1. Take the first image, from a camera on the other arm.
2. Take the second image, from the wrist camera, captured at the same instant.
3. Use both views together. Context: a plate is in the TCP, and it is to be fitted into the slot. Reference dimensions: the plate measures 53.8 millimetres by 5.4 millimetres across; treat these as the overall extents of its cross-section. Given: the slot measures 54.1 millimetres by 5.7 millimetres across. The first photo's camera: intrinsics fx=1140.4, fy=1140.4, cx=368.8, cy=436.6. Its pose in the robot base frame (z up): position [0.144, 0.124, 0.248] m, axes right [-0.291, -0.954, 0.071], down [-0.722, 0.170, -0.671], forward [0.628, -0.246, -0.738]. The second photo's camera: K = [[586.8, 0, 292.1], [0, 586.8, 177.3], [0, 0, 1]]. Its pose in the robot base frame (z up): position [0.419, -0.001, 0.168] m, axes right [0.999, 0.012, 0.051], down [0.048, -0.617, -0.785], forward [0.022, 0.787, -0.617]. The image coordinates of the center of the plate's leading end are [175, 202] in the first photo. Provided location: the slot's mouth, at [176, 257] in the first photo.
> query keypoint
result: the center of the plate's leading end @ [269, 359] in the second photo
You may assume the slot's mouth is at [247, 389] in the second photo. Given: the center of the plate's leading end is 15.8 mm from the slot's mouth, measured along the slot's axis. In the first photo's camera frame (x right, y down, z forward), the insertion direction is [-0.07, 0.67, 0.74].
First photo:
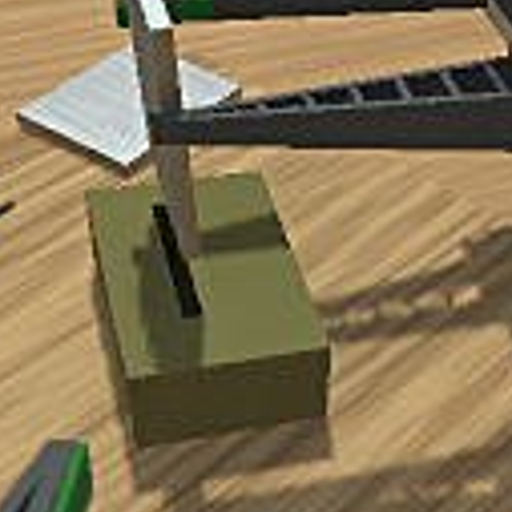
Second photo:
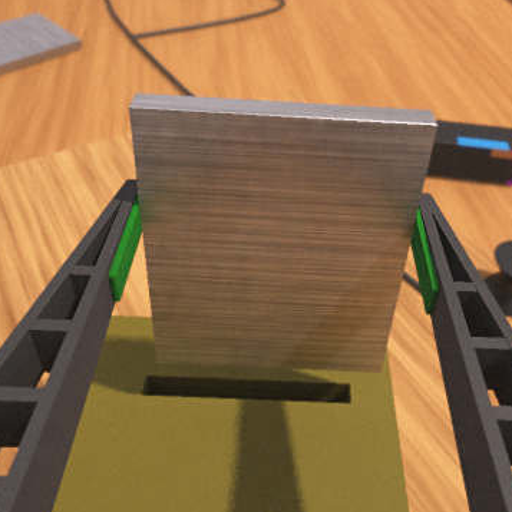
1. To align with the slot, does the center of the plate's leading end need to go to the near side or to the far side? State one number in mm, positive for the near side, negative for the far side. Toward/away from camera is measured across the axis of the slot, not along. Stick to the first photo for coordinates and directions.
6
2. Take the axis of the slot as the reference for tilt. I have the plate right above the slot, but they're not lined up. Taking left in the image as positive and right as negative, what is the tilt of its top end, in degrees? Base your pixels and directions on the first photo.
3.6°
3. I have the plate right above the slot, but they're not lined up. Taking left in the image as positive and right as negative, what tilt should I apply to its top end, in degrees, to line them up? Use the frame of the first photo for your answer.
-3.6°
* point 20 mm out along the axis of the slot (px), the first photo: [172, 202]
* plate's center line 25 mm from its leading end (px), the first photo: [164, 128]
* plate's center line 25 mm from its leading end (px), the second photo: [274, 285]
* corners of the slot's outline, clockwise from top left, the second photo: [146, 375], [349, 383], [350, 403], [141, 394]
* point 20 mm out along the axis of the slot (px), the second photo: [247, 342]
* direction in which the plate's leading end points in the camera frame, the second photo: [-0.06, 0.82, 0.57]
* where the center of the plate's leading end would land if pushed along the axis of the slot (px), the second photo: [268, 395]
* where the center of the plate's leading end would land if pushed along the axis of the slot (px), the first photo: [177, 245]
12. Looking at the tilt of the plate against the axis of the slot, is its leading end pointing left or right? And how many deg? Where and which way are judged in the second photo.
0.6° left
